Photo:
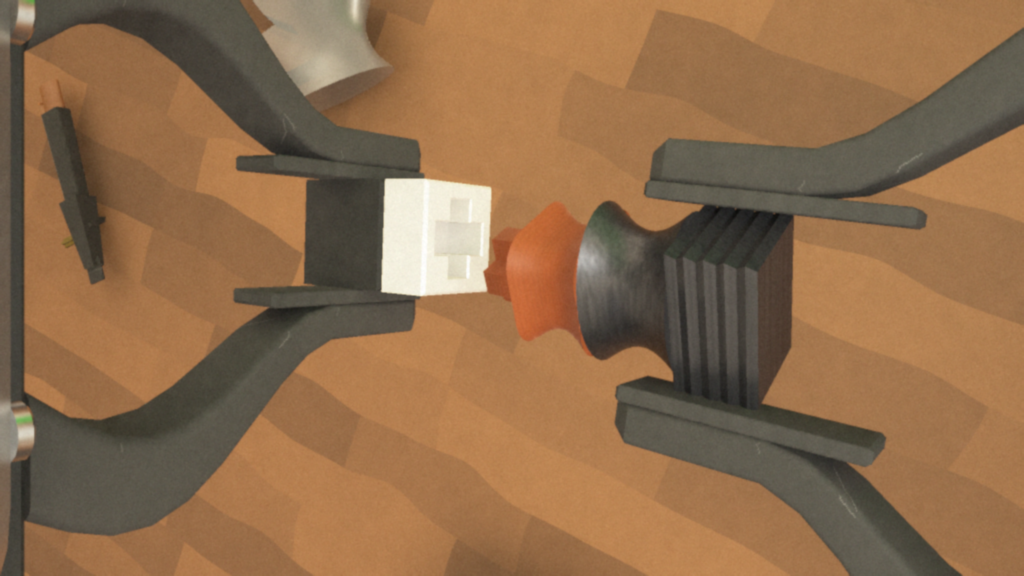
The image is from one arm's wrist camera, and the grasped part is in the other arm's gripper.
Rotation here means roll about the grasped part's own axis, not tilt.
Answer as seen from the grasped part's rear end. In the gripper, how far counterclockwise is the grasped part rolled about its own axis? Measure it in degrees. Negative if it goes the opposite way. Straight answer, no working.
29.8
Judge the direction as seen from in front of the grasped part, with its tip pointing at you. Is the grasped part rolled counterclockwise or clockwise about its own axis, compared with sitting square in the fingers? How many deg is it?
29.8 degrees clockwise
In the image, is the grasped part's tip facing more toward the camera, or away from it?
away
